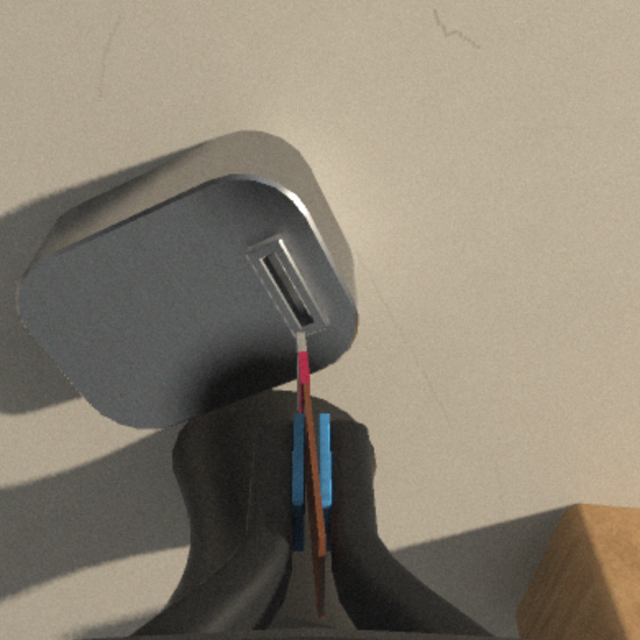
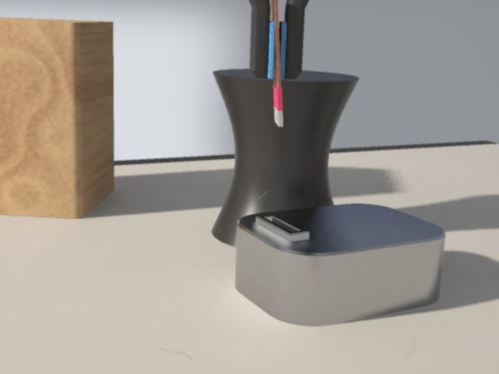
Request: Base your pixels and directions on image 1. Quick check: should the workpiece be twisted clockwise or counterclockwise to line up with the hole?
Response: counterclockwise
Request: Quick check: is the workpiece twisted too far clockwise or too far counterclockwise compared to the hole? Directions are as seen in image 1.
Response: clockwise
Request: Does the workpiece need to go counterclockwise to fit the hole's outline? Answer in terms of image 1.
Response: Yes
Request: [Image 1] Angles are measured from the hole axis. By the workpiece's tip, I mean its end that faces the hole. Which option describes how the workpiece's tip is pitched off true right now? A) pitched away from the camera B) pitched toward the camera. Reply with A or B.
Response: B
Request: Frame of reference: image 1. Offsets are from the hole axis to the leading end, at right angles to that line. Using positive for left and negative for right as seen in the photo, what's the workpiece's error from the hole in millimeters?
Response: -2.4 mm
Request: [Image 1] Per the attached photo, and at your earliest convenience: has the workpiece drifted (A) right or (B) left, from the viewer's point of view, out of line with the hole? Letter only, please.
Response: A
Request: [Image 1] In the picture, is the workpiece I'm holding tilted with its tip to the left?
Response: Yes
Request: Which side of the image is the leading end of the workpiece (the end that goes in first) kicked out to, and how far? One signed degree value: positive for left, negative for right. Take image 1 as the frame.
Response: 5°
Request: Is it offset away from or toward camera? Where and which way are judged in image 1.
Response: Toward
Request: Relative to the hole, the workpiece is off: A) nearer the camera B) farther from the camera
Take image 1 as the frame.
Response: A
